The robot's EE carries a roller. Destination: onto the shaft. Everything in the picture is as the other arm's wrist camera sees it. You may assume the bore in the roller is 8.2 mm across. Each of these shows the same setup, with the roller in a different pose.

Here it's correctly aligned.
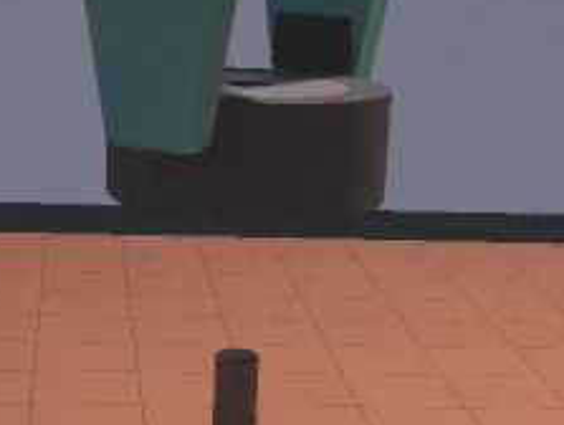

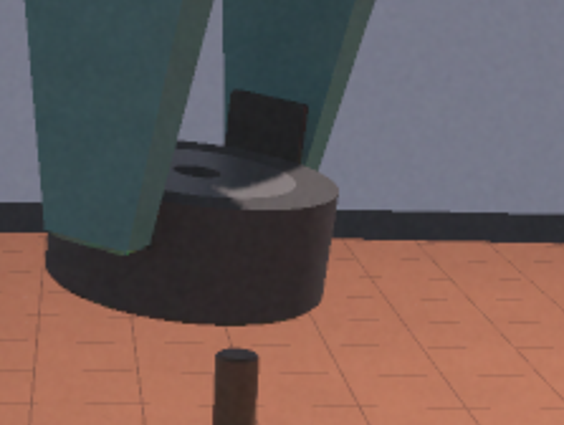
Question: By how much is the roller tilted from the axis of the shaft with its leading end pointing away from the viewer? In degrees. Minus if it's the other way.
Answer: 3
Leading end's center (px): [183, 281]
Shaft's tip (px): [237, 353]

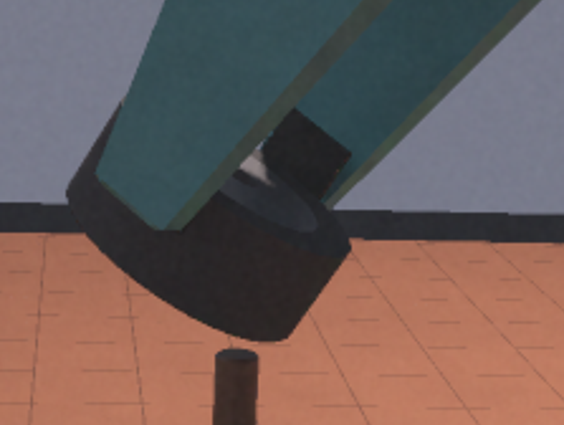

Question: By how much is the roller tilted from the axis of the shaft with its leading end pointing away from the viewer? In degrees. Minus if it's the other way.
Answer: 7
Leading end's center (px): [179, 261]
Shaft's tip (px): [237, 353]

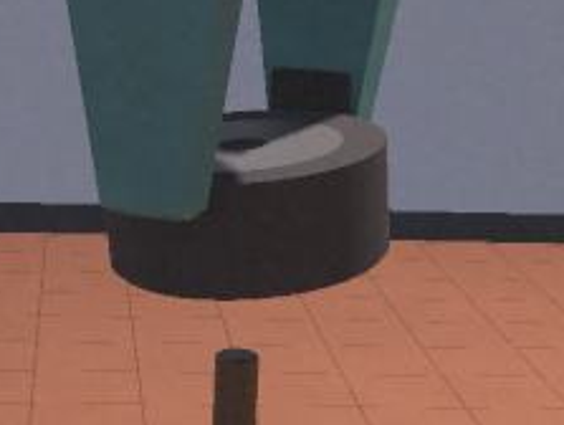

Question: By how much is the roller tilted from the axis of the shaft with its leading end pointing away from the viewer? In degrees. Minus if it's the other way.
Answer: 5
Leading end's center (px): [249, 253]
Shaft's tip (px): [237, 353]

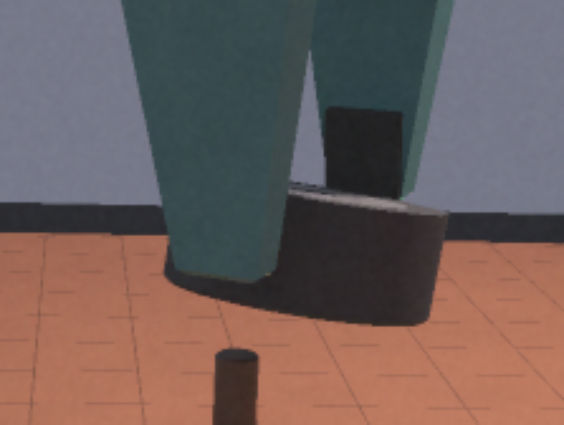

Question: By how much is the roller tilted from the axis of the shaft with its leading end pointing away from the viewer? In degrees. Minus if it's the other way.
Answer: -7
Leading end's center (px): [295, 298]
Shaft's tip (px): [237, 353]

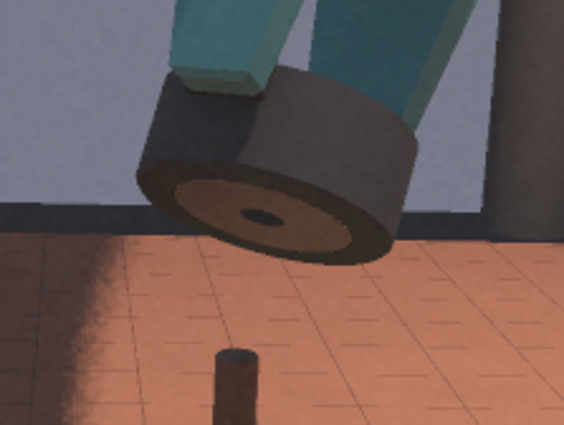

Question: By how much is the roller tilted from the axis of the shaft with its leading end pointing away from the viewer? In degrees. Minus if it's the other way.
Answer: -29
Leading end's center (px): [262, 217]
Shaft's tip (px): [237, 353]

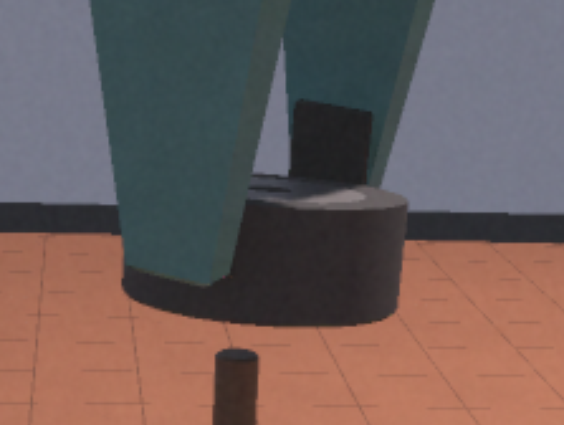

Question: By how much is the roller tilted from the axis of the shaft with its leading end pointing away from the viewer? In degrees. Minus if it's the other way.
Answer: -4
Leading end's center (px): [259, 299]
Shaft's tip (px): [237, 353]

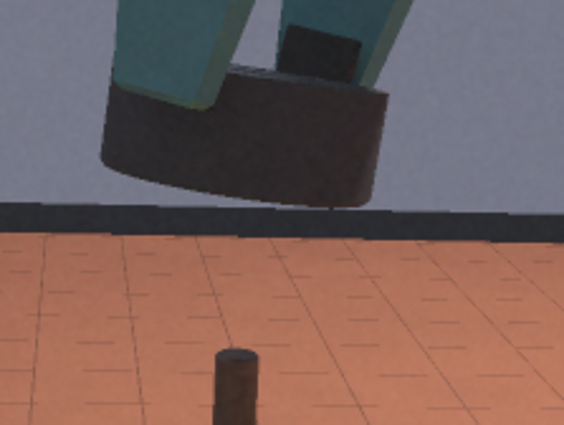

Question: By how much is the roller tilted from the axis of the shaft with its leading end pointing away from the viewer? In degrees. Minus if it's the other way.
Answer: -4
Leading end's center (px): [234, 182]
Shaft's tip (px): [237, 353]
